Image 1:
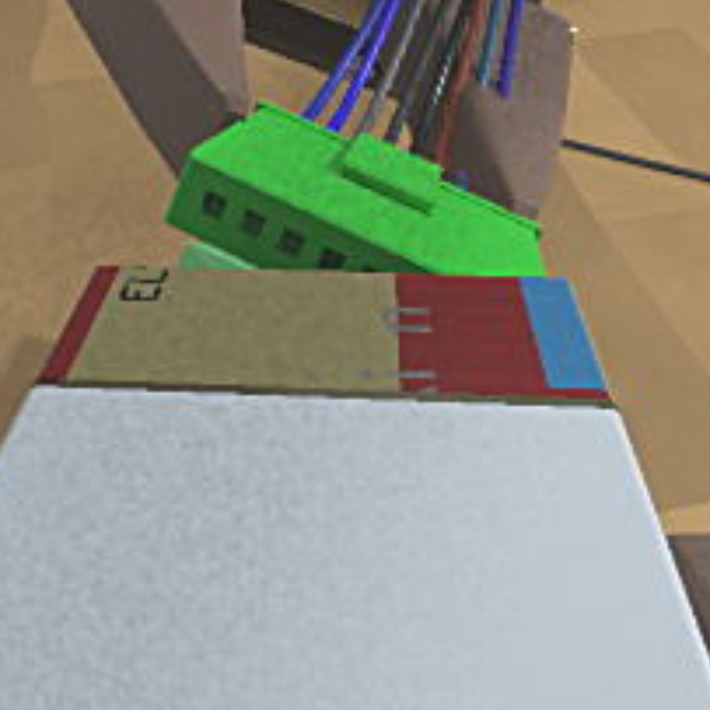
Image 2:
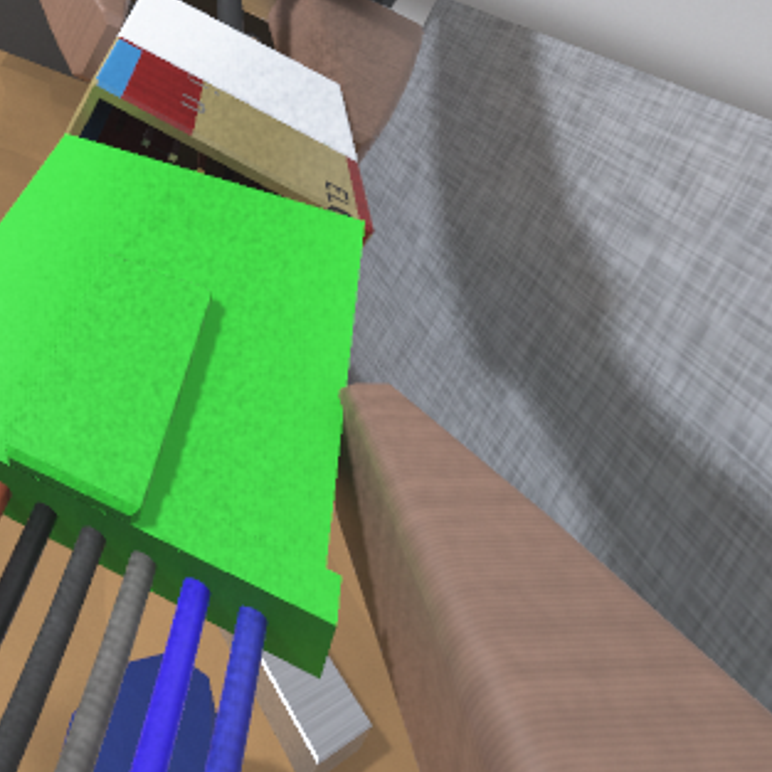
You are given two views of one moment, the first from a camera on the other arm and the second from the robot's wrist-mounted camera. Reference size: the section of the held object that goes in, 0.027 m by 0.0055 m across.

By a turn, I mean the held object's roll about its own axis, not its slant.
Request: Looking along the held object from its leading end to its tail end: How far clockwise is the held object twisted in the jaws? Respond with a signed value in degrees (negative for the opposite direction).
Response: -0.6

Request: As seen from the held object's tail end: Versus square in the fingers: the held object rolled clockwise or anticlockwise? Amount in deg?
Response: Clockwise, 0.6°
